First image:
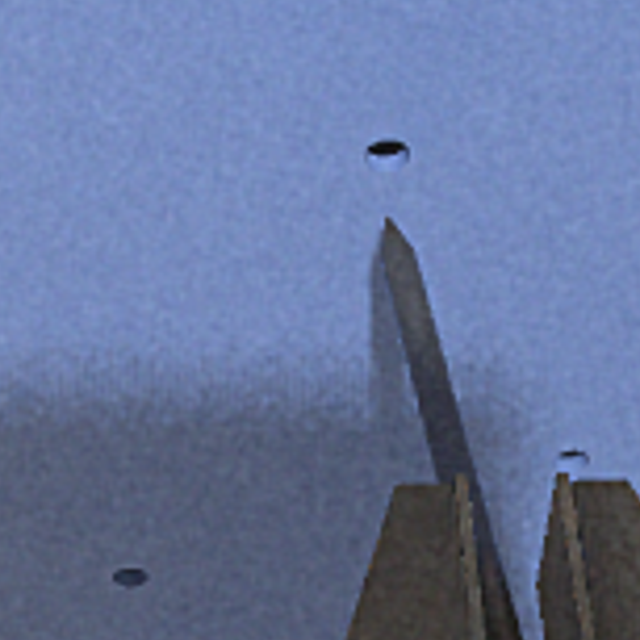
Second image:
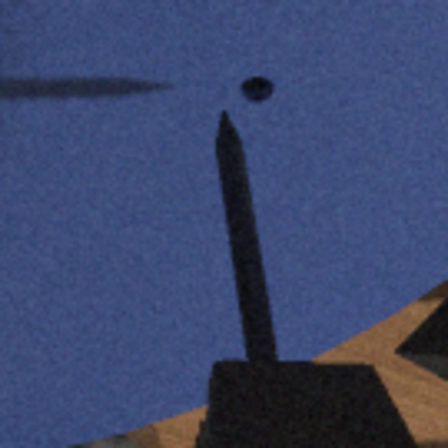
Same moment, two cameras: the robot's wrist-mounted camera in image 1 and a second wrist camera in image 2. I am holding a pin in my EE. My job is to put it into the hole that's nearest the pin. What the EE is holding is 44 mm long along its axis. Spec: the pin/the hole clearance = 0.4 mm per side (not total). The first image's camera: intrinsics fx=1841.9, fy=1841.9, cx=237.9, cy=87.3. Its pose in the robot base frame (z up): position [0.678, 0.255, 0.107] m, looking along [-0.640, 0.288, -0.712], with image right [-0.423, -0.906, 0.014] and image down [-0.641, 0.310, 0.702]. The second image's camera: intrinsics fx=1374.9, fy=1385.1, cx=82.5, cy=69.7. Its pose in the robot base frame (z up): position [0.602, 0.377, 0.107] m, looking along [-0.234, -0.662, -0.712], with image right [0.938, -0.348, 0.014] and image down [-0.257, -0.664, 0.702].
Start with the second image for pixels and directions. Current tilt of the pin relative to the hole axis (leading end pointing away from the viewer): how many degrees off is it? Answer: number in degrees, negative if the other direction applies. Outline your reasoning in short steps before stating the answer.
Leading end at [223, 111]
20 mm back along its center line: [254, 305]
If it were straight, that would be at [245, 289]
The difference has a component of 18.2 px away from the viewer
At about 7.25 px/mm, that's 18.2 / 7.25 = 2.5 mm
Its tail end leans asin(2.5 / 20) = 7° that way, so its leading end points toward the viewer
Answer: -7
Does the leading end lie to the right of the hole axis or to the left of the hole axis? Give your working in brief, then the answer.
Leading end at [223, 111], hole at [256, 89]
Gap along the axis ≈ 2.9 mm
Pushed straight in, it lands at [220, 88]
Its miss has a component of 34.9 px to the left
Scale that way ≈ 10.75 px/mm
Offset = 34.9 / 10.75 = 3.2 mm
Answer: Left
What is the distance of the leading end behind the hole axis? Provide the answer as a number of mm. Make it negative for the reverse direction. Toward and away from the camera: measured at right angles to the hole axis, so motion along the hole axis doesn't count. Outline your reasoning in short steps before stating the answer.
The second image: leading end at [223, 111], hole at [256, 89]
The first image: leading end at [387, 218], hole at [387, 156]
Let g be the gap along the axis, d the offset away from the second image's camera, and s the offset to the right in the second image
s ≈ -3.2 mm
In the second image it looks 1.5 mm out along the axis: 0.72 g + 0.69 d + 0.01 s = 1.5
In the first image it looks -0.4 mm across the axis (right is positive): 0.99 d - 0.13 s = -0.4
Solving: g = 2.9 mm, d = -0.8 mm
Answer: -0.8
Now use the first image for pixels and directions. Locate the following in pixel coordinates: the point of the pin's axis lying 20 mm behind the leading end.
[447, 440]
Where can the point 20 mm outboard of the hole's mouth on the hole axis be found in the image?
[409, 384]
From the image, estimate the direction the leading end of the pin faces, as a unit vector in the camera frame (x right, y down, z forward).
[-0.13, -0.65, 0.75]
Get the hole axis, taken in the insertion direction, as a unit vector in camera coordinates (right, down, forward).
[-0.01, -0.70, 0.71]
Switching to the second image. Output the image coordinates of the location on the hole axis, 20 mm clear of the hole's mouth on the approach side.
[281, 262]
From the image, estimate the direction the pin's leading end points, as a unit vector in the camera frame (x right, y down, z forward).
[-0.06, -0.78, 0.62]
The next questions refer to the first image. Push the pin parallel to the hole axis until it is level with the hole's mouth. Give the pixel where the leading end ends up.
[384, 187]
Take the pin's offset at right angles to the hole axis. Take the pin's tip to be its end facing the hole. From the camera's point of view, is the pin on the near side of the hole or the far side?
The far side.
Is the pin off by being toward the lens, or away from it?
Away from the lens, 3.3 mm.
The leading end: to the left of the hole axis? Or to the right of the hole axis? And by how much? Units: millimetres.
0.4 mm left
